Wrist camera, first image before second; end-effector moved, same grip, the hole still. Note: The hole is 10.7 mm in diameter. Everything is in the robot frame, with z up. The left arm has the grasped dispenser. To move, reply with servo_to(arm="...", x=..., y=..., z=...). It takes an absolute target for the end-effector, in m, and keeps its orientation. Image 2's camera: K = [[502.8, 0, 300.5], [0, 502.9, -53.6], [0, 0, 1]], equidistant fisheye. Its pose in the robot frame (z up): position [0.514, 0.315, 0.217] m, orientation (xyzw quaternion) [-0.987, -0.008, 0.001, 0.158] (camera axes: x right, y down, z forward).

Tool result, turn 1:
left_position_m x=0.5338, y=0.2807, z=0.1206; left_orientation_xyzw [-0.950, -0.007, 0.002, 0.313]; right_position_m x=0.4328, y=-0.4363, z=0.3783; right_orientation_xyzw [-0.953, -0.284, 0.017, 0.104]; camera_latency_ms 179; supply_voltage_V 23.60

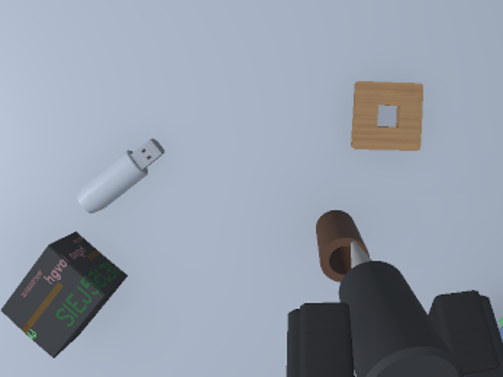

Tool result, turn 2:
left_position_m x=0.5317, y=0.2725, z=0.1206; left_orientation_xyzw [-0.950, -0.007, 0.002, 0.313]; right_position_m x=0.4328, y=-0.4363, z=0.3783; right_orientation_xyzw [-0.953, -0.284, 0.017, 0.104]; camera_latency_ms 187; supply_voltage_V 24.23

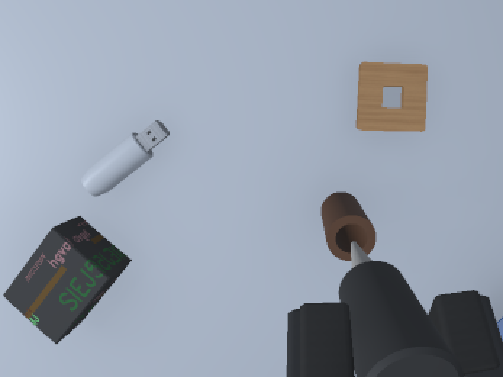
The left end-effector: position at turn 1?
x=0.5338, y=0.2807, z=0.1206

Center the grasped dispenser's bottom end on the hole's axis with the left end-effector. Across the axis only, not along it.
servo_to(arm="left", x=0.5317, y=0.2724, z=0.1206)

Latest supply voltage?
24.23 V

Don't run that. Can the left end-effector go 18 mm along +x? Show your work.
Now at x=0.5317, y=0.2725, z=0.1206
Move by x=0.0180, y=0.0000, z=0.0000
x: 0.5317 + 0.0180 = 0.5497
y: 0.2725 + 0.0000 = 0.2725
z: 0.1206 + 0.0000 = 0.1206
=> servo_to(arm="left", x=0.5497, y=0.2725, z=0.1206)
